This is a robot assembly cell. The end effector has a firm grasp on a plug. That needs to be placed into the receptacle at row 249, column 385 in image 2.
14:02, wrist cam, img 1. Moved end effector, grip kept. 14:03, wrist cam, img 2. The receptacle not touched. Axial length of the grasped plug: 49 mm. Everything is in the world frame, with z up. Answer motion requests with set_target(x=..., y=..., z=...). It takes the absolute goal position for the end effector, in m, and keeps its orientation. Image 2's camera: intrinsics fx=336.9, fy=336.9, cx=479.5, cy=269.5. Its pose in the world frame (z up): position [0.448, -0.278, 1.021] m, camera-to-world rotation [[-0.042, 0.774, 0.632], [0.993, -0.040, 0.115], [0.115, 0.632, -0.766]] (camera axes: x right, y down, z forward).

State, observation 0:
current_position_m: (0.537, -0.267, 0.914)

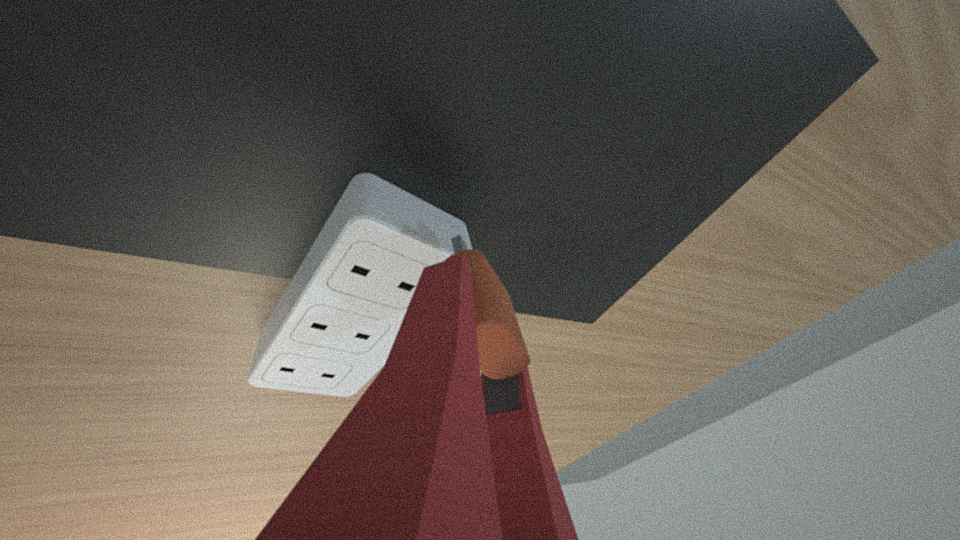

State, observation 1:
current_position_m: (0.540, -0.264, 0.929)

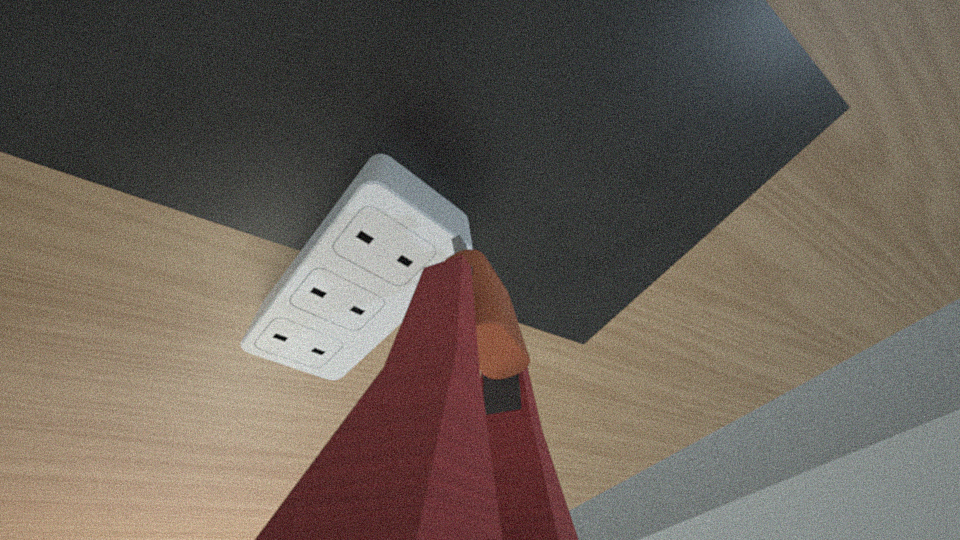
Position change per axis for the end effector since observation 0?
(0.003, 0.003, 0.015)

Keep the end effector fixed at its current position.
set_target(x=0.540, y=-0.264, z=0.929)
